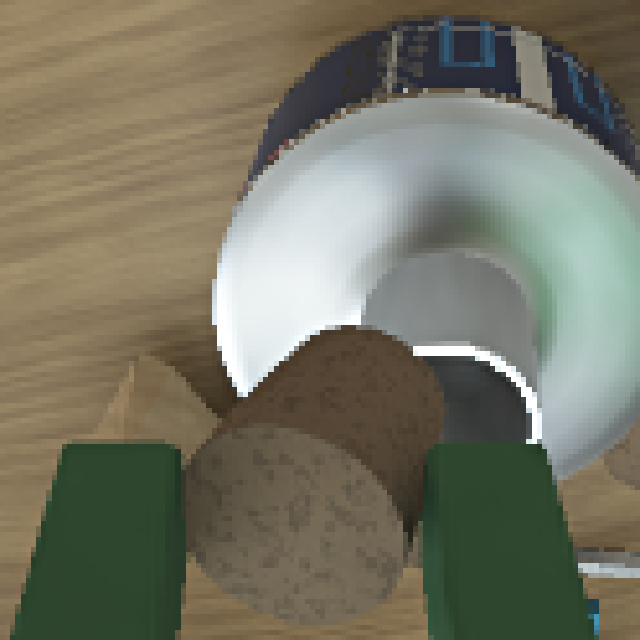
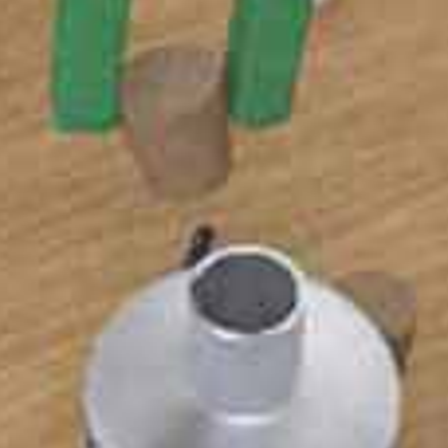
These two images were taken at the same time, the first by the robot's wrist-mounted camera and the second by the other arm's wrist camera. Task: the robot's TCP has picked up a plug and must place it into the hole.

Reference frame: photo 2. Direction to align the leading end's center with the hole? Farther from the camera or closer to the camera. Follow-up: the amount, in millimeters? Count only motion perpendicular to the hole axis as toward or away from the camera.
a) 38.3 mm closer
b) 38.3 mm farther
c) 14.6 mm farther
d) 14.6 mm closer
d
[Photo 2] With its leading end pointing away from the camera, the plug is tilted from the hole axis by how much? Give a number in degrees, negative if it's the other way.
1
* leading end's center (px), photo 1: x=361, y=402
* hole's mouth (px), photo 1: x=444, y=427
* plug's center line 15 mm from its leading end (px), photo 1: x=322, y=471
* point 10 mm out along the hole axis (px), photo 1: x=443, y=469
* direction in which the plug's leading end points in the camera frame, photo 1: [0.32, -0.33, 0.89]
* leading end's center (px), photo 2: x=189, y=169
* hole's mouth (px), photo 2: x=247, y=290
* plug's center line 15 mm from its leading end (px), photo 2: x=175, y=120
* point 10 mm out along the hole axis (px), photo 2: x=249, y=259
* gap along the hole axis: 21.9 mm
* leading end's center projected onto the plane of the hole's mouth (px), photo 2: x=187, y=239
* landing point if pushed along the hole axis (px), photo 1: x=373, y=312
